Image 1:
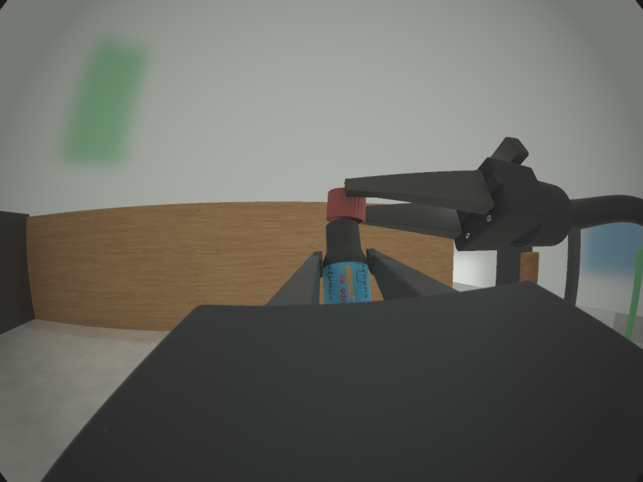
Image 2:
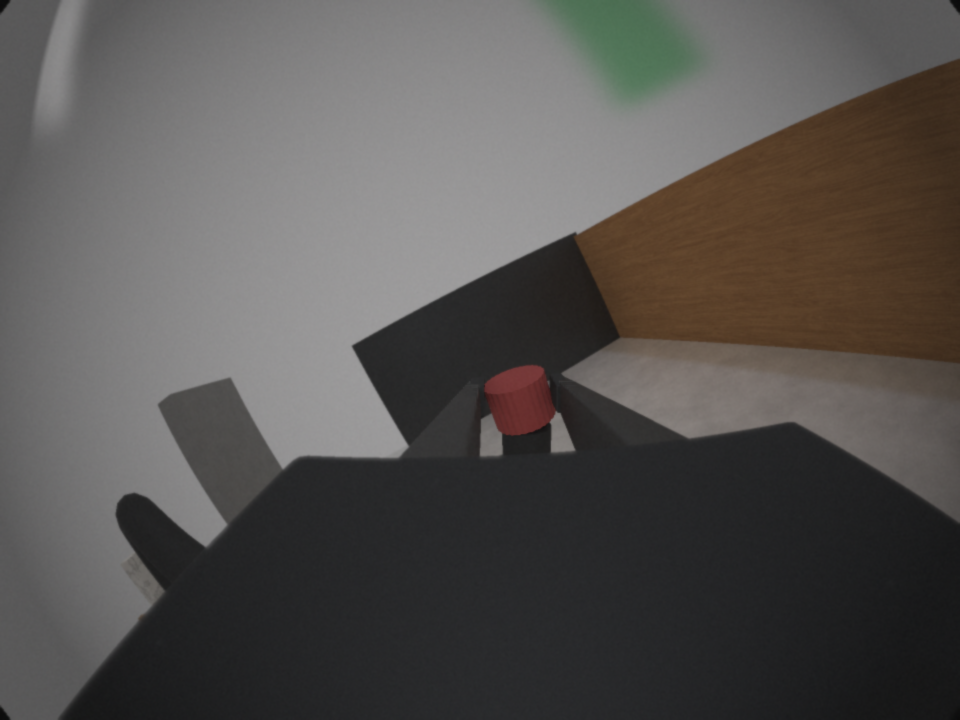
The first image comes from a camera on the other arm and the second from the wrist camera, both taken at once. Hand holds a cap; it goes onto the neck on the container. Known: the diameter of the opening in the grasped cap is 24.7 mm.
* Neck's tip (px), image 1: (342, 226)
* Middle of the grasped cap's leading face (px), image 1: (345, 220)
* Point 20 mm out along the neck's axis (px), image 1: (340, 203)
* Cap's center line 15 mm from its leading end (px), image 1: (346, 201)
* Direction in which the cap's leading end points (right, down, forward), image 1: [-0.07, 0.99, -0.13]
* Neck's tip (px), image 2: (526, 424)
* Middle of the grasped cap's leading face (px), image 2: (526, 418)
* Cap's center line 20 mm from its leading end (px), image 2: (513, 380)
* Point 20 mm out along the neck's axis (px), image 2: (525, 384)
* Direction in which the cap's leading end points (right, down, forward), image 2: [0.32, 0.91, 0.27]
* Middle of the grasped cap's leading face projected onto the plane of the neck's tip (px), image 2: (526, 427)
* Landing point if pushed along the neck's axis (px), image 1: (346, 226)
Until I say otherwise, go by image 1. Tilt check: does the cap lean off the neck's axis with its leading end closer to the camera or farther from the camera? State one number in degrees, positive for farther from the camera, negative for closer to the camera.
+15
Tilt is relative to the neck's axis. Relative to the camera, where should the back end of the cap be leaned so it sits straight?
Away from the camera
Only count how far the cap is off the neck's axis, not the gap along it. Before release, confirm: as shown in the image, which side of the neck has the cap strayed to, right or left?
Right
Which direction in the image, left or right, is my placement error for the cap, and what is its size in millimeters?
Right, 3.0 mm
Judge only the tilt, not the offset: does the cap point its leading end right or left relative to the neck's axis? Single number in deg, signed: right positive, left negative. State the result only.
-8
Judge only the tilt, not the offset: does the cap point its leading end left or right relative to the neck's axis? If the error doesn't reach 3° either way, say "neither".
Left
